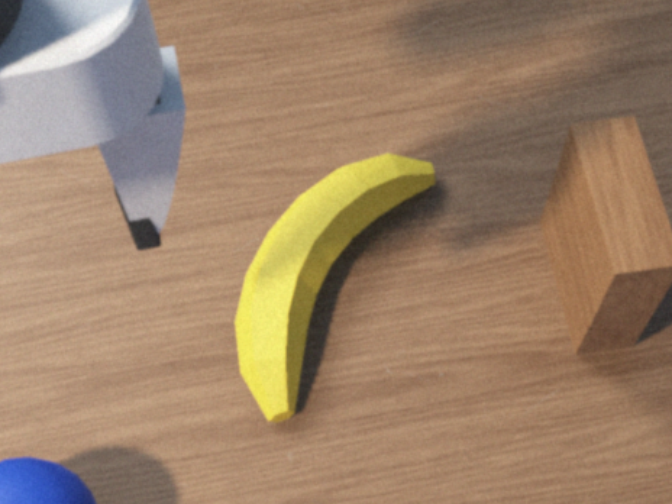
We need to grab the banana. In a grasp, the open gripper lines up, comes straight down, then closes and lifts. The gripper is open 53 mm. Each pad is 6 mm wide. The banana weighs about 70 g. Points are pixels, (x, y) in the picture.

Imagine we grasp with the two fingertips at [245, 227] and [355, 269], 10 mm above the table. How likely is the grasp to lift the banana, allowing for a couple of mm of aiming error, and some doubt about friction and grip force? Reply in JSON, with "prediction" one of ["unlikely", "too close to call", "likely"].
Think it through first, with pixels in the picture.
Way in: clear.
The fingers overlap it by 17 mm from their tips.
Width at the pads: 32 mm
Once gripped, the pads press on it about 5° from head-on.
Weight: about 70 g
Center of mass: [314, 256], 8 mm horizontally from the middle of where it's gripped
The pads can hold that.
Answer: {"prediction": "likely"}
